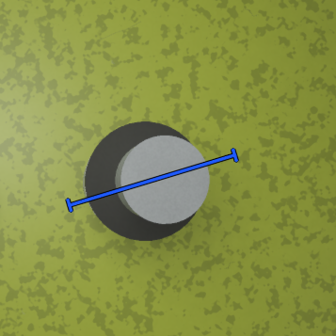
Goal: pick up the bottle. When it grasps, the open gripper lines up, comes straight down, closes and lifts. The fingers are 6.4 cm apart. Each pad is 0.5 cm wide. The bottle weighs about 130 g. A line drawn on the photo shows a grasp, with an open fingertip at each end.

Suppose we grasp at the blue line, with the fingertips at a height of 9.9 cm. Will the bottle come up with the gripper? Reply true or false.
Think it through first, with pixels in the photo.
Open fingertips: [69, 205] and [234, 155]
Way in: clear.
The fingers overlap it by 2.1 cm from their tips.
Width at the pads: 2.9 cm
Once gripped, the pads press on it about 35° from head-on.
Weight: about 130 g
Center of mass: [133, 182], 0.1 cm horizontally from the middle of where it's gripped
The pads can hold that.
Answer: true
